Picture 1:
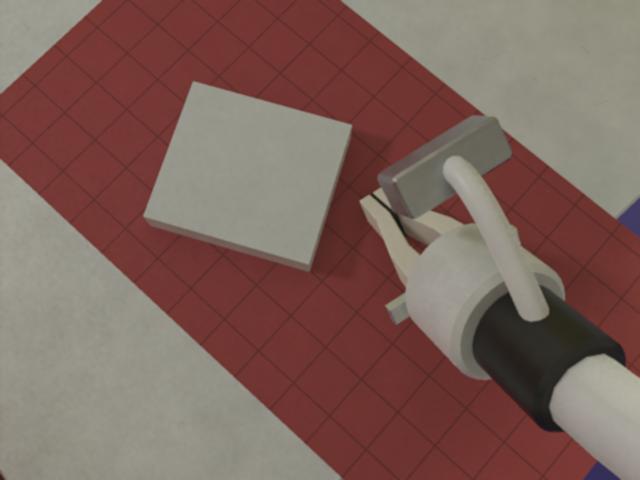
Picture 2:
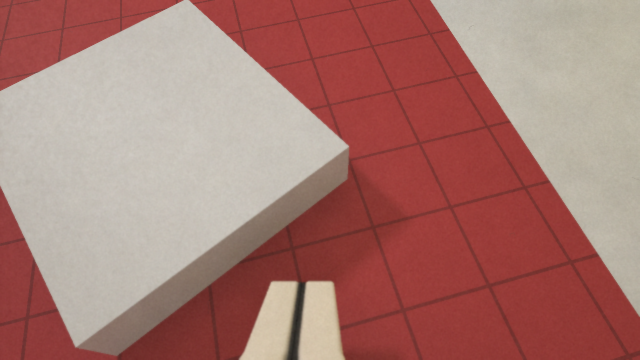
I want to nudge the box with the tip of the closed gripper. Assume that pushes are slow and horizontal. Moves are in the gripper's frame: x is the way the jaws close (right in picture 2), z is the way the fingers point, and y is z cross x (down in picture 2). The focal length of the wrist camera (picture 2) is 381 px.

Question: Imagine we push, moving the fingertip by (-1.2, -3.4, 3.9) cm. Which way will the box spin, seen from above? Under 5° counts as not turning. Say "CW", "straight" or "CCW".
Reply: CCW
